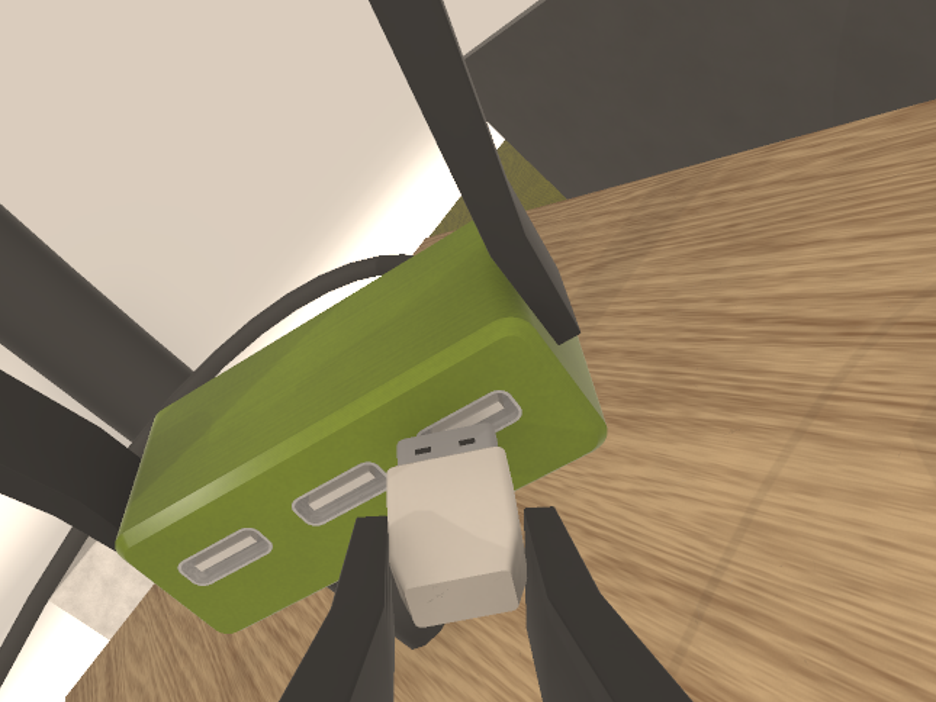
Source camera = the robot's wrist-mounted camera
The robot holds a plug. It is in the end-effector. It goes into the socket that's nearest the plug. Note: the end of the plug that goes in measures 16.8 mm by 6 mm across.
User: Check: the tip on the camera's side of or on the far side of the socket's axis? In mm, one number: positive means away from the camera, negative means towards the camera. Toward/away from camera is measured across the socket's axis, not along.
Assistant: 2
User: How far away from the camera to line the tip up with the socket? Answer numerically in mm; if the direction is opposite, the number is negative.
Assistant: -2
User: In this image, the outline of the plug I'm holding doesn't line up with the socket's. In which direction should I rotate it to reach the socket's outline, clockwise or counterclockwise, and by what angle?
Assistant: Counterclockwise, 21°.
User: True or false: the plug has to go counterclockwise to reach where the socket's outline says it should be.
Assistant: True.
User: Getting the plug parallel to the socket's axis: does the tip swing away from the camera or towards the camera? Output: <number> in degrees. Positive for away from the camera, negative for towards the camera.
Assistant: -1
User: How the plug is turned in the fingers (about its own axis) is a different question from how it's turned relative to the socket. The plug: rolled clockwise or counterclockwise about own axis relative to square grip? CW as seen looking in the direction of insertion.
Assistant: Counterclockwise
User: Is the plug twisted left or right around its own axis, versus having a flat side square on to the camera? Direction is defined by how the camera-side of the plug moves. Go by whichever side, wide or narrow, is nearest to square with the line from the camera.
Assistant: Left
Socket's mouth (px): (468, 425)
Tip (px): (447, 443)
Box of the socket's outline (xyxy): [419, 393, 517, 456]
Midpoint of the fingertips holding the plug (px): (458, 573)
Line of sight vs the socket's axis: 41°
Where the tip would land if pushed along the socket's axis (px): (446, 438)
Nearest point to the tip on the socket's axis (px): (469, 431)
